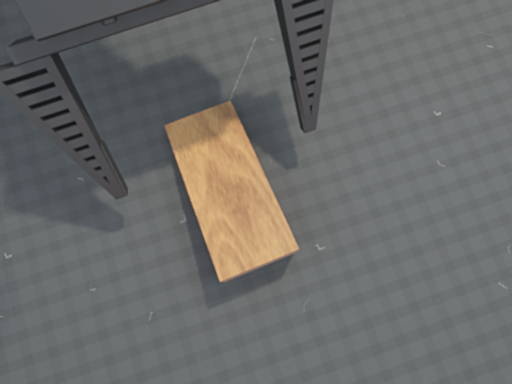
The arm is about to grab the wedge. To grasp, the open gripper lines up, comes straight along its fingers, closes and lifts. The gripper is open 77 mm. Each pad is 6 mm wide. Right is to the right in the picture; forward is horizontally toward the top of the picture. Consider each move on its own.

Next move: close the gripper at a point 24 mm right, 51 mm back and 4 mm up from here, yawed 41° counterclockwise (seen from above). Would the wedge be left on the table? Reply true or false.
true

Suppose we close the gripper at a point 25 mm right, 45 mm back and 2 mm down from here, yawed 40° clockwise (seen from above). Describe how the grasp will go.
It slips out of the fingers as they lift.

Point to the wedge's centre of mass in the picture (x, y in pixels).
[234, 204]
